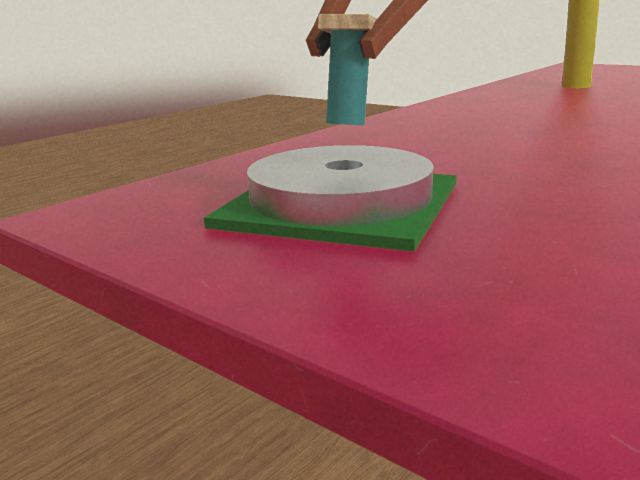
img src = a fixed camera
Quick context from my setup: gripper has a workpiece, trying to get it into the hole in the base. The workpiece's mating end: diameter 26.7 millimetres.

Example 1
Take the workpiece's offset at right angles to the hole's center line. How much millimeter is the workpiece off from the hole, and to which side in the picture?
2 mm to the right
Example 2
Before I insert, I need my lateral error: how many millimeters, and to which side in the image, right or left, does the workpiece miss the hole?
2 mm, right
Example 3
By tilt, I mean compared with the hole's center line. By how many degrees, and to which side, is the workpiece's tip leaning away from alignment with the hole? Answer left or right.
5 degrees, left
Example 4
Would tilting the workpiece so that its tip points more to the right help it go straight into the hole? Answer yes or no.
yes
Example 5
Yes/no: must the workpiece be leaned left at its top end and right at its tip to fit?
yes
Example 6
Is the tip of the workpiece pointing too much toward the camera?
Yes
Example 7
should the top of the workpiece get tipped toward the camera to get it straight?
yes
